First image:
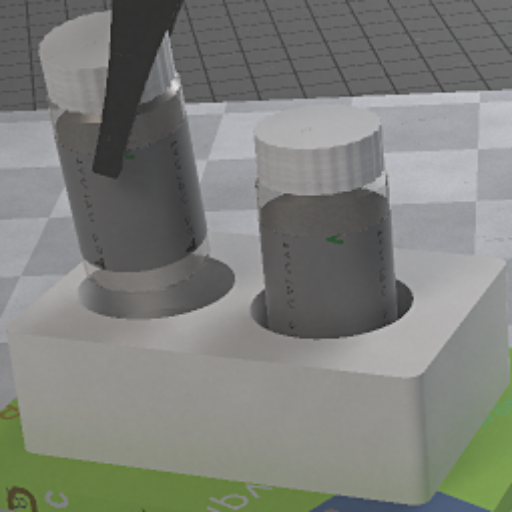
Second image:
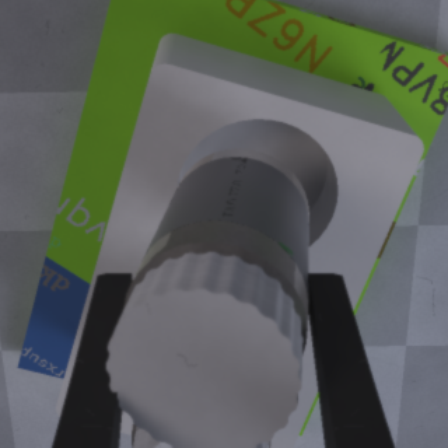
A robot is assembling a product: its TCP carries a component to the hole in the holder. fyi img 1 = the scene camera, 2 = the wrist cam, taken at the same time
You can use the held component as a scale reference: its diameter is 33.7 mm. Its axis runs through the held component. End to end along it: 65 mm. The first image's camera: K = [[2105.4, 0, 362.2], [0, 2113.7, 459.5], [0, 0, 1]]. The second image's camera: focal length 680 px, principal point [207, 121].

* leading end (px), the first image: [148, 263]
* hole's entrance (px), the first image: [156, 285]
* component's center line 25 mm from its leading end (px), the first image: [131, 180]
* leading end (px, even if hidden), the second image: [241, 208]
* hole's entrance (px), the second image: [257, 195]
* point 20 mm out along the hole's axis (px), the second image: [263, 232]
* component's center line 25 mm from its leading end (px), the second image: [230, 256]
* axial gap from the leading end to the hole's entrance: 8.5 mm
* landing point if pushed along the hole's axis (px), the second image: [240, 194]
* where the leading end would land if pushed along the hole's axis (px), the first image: [152, 292]

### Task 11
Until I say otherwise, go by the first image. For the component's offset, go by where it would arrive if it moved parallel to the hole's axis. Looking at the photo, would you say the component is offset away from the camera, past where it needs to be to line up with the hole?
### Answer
No

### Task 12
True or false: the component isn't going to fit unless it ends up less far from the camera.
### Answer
False

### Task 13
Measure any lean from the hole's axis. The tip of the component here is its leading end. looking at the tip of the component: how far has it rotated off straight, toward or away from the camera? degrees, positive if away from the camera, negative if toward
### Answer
+8°

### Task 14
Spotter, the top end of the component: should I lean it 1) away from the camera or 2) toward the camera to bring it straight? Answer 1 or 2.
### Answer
1

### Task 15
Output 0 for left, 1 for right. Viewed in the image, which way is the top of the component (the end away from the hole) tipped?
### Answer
0

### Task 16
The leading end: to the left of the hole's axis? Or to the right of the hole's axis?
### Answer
left

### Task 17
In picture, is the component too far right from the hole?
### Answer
No
